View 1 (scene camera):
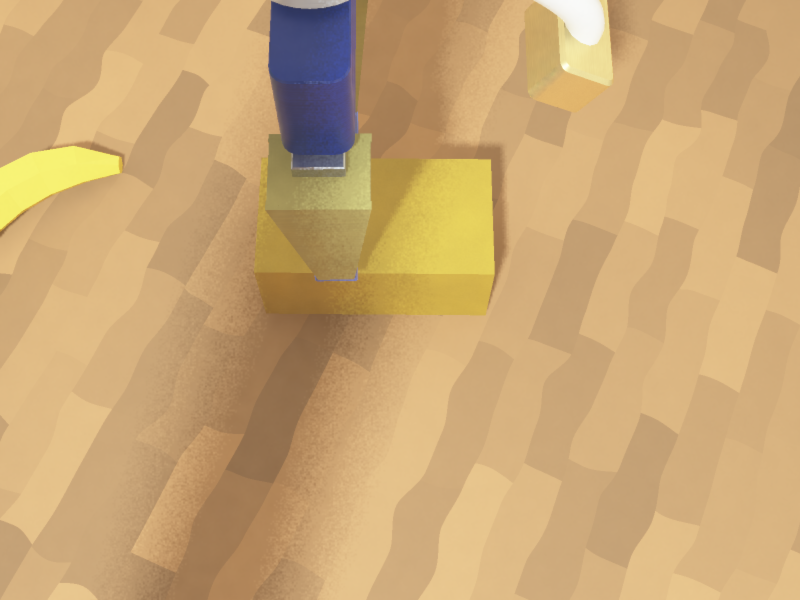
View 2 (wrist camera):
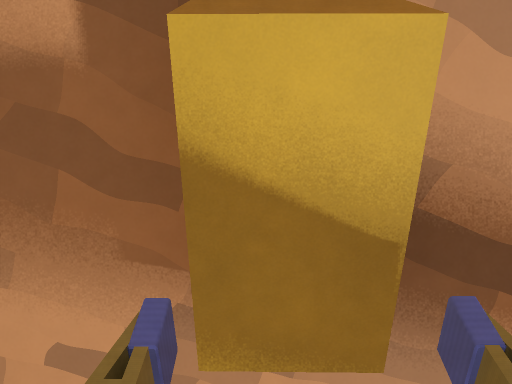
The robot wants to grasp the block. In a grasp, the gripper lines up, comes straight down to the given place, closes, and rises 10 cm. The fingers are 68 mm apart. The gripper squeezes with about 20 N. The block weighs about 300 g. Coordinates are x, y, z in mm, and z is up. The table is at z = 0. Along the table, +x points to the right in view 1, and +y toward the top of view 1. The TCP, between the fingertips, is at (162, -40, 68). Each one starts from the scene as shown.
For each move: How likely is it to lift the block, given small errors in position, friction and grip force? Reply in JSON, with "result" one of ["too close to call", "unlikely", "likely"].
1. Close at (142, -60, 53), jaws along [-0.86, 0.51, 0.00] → {"result": "unlikely"}
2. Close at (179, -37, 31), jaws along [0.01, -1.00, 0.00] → {"result": "likely"}
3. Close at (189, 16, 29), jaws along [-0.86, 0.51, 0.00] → {"result": "unlikely"}
